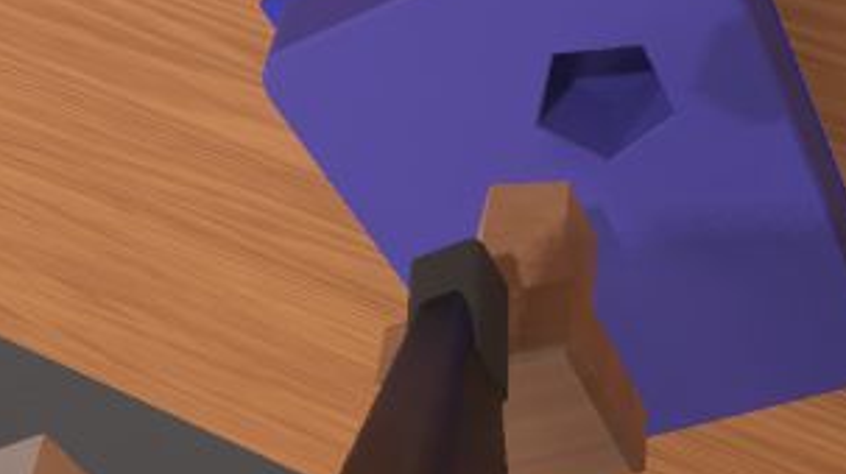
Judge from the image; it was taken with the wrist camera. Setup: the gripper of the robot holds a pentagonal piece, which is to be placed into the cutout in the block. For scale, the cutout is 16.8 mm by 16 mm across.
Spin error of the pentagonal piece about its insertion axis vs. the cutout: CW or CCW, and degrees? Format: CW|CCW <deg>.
CW 3
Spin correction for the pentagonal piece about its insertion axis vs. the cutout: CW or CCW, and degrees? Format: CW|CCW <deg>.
CCW 3
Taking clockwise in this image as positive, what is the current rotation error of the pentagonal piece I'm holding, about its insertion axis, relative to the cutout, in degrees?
+3°
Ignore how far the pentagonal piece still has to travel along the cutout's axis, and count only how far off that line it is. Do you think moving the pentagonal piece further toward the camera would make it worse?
No
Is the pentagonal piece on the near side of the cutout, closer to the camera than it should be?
No
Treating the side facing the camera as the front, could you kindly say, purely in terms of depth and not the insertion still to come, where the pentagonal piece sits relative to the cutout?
Behind it
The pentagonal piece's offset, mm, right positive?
-6.8 mm
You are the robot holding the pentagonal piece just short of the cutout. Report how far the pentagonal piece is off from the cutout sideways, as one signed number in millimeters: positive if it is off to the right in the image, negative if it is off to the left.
-6.8 mm
